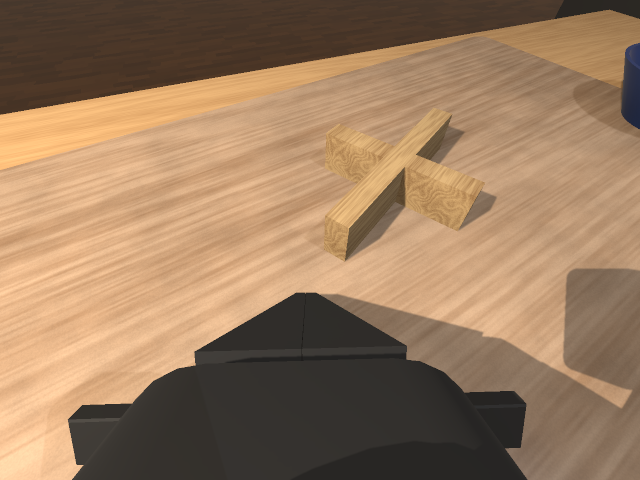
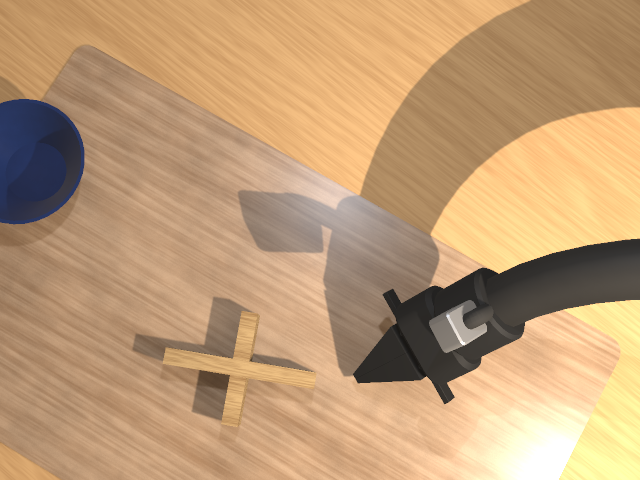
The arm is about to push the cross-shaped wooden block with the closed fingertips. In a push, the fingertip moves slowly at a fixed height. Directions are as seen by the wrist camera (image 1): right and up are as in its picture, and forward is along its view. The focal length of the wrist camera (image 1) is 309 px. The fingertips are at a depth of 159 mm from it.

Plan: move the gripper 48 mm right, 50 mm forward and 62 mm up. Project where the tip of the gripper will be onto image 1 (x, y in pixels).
[379, 199]

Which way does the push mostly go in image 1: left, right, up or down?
up

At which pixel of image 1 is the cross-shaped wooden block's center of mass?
[394, 174]

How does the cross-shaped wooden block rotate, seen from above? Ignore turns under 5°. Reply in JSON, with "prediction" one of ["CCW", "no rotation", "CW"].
{"prediction": "no rotation"}

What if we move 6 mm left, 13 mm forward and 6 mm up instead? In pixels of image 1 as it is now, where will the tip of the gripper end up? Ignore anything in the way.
[296, 290]
